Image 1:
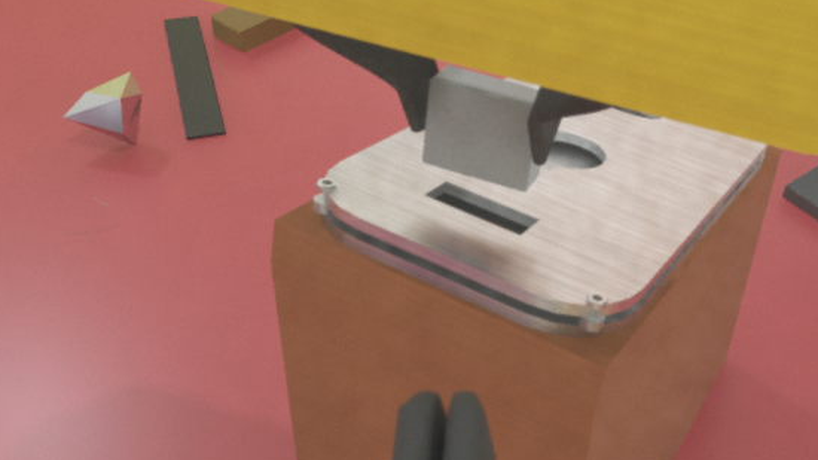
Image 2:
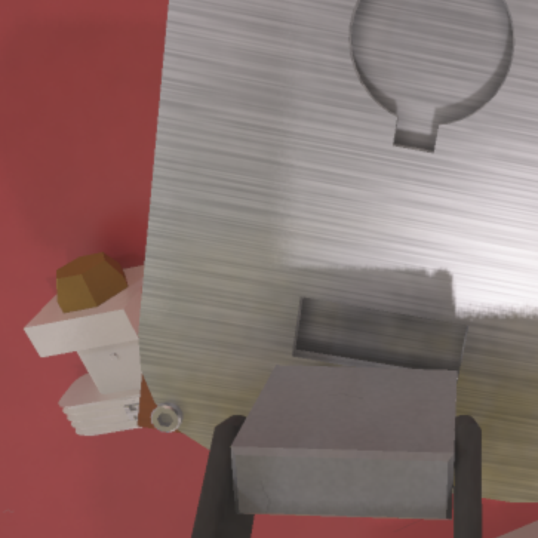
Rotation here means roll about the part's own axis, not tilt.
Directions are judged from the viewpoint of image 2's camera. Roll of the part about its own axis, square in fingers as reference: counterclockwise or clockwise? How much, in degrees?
2 degrees clockwise
